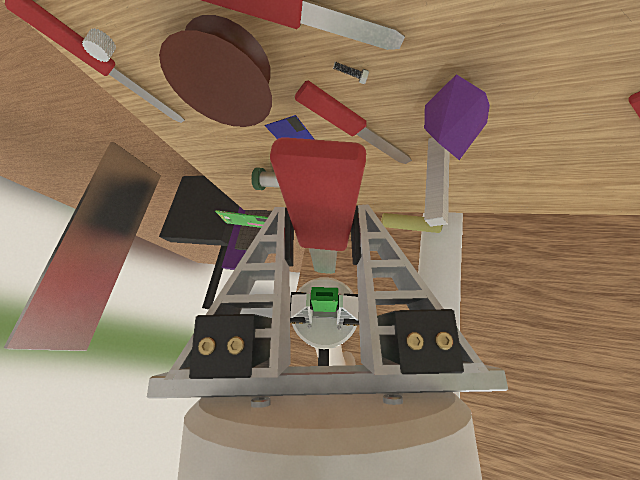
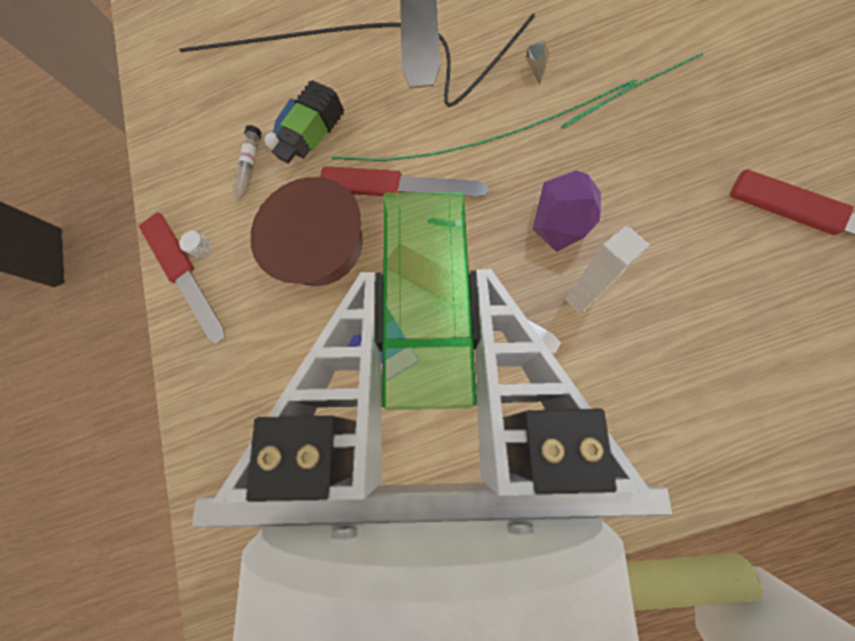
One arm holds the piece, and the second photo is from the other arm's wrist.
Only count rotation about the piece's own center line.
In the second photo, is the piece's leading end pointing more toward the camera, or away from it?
toward
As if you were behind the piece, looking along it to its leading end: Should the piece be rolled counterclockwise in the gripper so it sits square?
yes
